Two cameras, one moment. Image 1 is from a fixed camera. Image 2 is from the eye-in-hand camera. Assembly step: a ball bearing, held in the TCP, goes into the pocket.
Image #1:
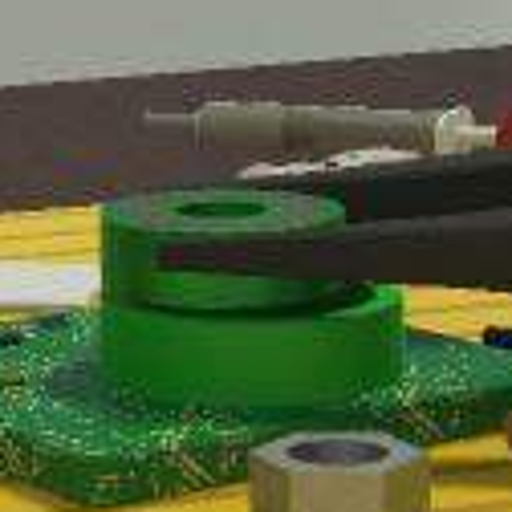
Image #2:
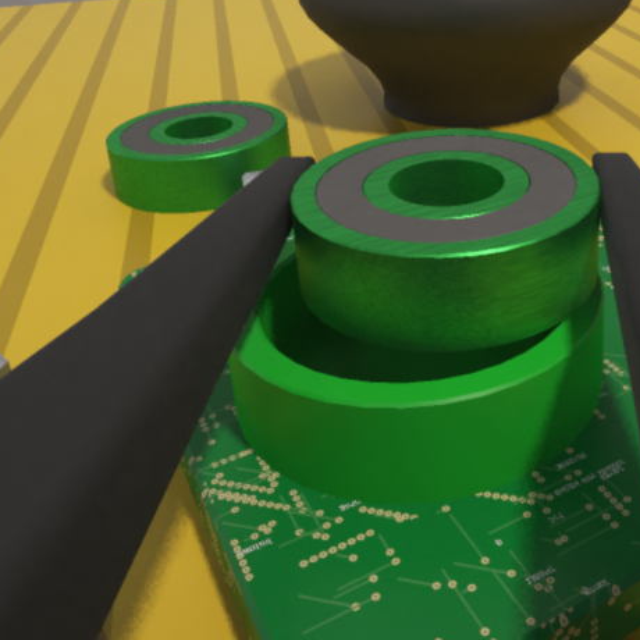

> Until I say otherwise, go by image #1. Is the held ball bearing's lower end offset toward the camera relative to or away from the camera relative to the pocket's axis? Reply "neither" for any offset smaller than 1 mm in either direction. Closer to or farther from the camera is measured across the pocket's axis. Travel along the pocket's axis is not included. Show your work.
Image #1: bottom at [222, 283], pocket at [249, 291]
Image #2: bottom at [450, 265], pocket at [416, 285]
Let g be the gap along the axis, d the offset away from image #1's camera, and s the offset to the right in image #1
s ≈ -5.1 mm
In image #1 it looks 1.7 mm out along the axis: 0.98 g + 0.21 d = 1.7
In image #2 it looks 5.4 mm across the axis (right is positive): 0.98 d - 0.2 s = 5.4
Solving: g = 0.8 mm, d = 4.5 mm
Final answer: away

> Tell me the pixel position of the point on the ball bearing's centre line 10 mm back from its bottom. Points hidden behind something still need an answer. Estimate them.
[221, 232]

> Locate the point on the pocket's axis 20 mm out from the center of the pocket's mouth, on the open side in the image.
[246, 188]

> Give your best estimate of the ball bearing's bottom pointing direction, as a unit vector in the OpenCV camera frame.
[0.04, 0.99, 0.11]

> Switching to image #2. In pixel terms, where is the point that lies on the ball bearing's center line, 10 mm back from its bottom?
[447, 207]

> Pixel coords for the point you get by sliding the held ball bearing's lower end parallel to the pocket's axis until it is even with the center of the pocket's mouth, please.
[450, 269]

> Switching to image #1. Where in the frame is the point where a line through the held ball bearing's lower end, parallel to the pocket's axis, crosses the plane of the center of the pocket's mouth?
[222, 287]
